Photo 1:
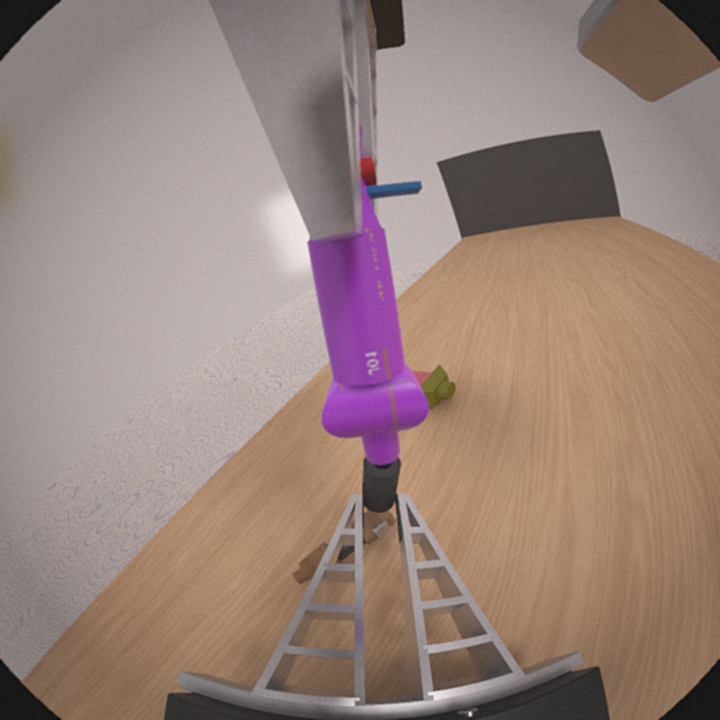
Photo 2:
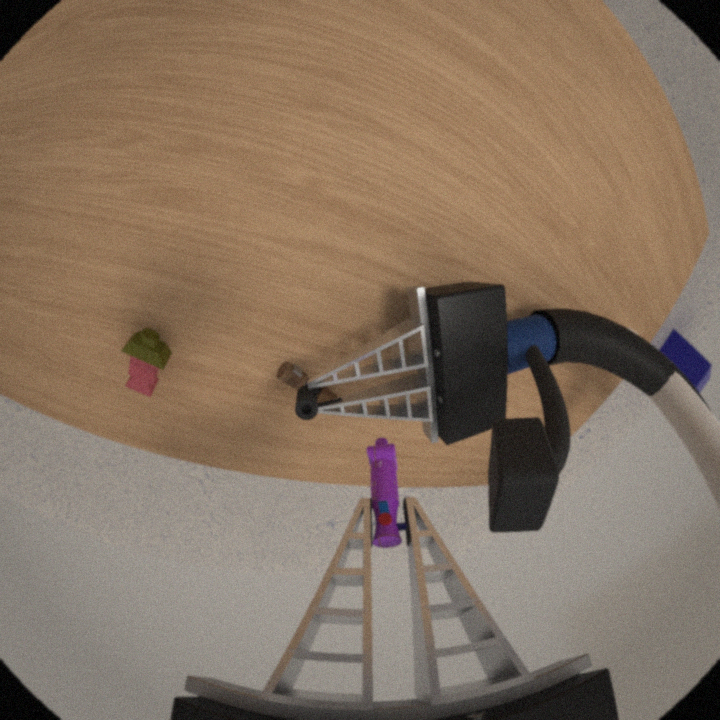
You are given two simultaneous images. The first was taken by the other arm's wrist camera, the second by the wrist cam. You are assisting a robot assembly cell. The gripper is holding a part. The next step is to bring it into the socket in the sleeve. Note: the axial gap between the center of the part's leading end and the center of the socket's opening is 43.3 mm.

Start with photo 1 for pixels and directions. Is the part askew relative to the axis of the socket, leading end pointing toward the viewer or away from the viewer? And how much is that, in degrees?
9.3° toward
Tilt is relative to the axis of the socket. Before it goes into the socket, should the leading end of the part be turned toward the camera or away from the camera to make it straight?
away
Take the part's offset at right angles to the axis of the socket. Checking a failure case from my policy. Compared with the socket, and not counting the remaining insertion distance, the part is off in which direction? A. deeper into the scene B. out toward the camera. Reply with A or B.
B
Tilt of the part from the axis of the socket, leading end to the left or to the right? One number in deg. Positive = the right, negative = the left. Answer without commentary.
12.0
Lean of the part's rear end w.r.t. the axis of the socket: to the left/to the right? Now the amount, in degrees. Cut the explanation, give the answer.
12.0° left
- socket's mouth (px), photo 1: [382, 462]
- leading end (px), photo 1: [383, 455]
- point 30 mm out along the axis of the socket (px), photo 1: [388, 397]
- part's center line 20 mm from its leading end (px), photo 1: [365, 350]
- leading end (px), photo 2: [381, 441]
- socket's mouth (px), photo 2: [306, 410]
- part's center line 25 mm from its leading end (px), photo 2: [383, 481]
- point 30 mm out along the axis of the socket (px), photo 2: [305, 435]
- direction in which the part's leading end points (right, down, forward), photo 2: [0.01, -0.49, 0.87]
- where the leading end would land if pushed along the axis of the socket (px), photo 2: [367, 404]
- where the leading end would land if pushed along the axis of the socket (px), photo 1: [371, 554]
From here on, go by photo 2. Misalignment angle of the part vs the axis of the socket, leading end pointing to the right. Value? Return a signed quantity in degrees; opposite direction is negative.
10.0
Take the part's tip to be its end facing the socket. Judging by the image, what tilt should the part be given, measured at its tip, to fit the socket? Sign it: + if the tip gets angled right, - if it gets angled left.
-10.0°
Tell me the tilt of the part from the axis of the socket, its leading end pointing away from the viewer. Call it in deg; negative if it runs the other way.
-11.5
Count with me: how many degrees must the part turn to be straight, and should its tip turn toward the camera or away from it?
11.5 degrees, away from the camera.
